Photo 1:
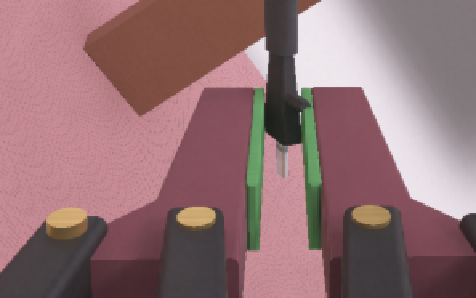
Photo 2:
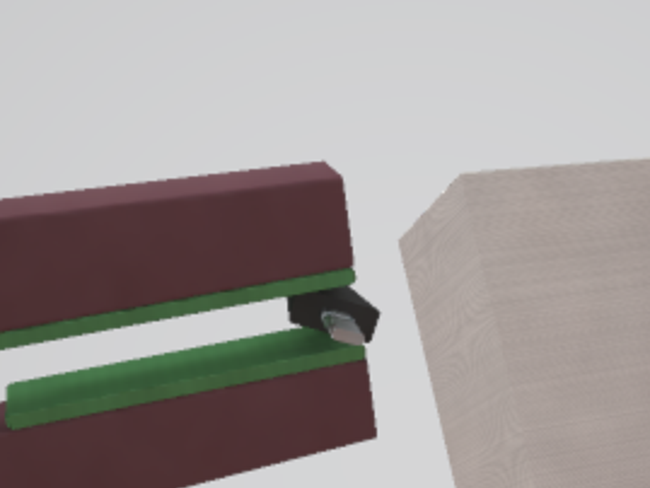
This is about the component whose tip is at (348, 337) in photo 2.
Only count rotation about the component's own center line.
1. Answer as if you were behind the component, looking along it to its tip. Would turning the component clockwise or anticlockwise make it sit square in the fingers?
clockwise
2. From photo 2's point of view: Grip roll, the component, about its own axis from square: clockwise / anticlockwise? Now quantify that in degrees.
25.7° clockwise
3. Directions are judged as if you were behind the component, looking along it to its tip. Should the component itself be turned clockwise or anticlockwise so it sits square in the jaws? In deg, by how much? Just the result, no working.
25.7° clockwise
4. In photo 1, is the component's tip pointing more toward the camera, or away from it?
away
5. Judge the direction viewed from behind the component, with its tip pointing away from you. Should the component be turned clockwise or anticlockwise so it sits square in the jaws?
clockwise
